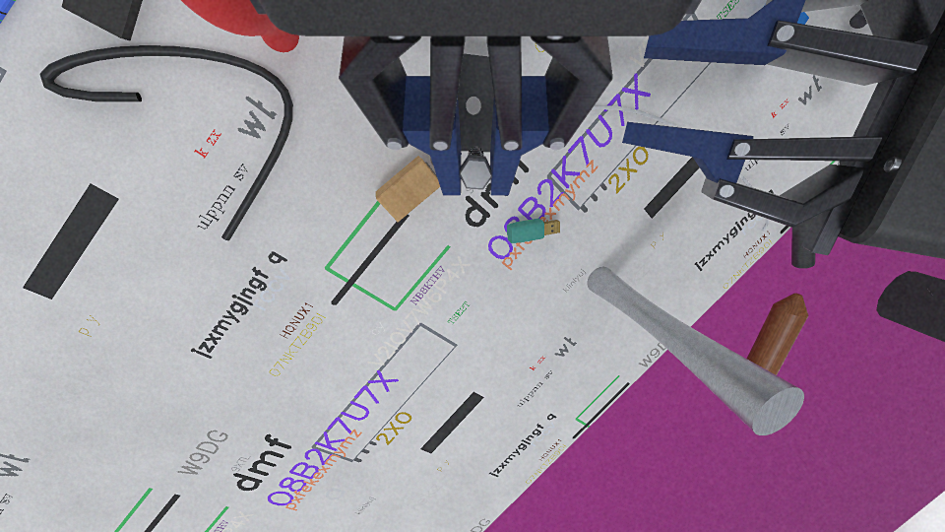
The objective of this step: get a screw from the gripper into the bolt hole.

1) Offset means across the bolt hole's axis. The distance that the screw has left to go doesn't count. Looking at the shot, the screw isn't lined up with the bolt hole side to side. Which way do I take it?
Right
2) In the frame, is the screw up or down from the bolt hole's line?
It's down from the line in the frame.
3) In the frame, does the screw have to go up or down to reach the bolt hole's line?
It has to go up in the frame.
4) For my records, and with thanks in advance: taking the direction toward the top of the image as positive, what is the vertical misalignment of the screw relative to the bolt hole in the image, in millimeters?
-22 mm
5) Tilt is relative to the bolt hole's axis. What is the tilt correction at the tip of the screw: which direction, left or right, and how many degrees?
Left, 15°
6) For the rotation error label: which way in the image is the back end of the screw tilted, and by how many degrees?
Left, 15°
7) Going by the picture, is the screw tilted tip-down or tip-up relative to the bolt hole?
tip-up
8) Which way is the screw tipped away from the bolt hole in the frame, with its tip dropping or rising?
rising
